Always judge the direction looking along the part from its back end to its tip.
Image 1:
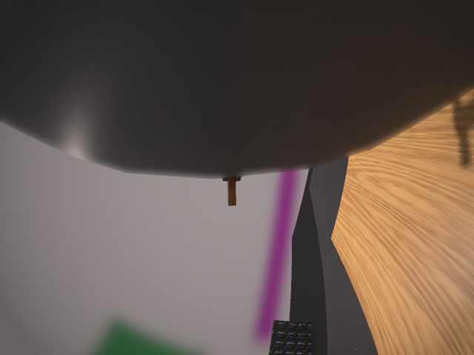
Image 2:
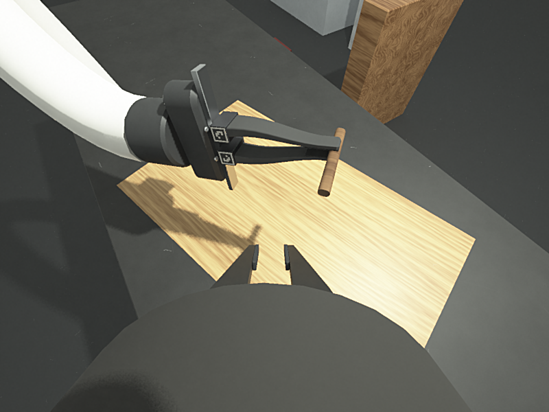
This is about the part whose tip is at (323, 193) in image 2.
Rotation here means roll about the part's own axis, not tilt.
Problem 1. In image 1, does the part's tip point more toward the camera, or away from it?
away

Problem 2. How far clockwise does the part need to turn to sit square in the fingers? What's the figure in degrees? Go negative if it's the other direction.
9
